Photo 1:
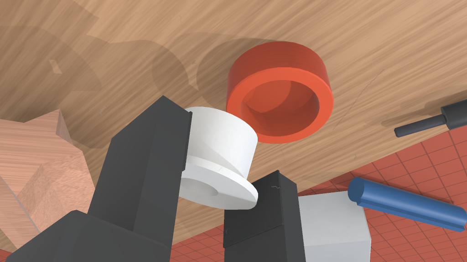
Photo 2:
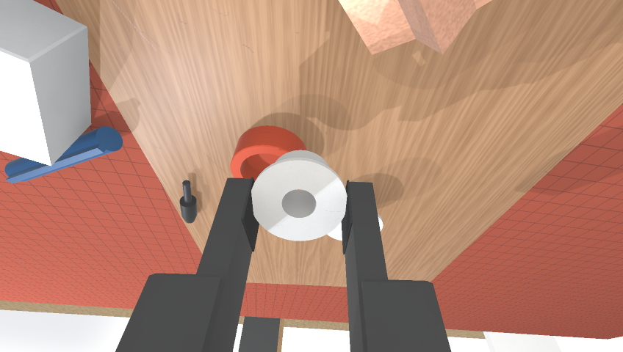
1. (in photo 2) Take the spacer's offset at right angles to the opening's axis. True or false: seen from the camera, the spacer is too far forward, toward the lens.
True

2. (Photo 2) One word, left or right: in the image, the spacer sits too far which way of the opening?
right

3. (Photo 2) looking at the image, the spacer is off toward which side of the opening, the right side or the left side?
the right side

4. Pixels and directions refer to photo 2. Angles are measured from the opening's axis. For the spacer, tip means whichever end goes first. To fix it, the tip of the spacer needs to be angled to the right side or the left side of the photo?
It needs to be angled to the left side.

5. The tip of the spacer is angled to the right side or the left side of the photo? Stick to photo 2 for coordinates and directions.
It is angled to the right side.

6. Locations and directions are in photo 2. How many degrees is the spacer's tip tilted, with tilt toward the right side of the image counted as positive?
2°

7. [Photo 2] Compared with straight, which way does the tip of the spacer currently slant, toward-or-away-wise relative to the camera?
Away from the camera
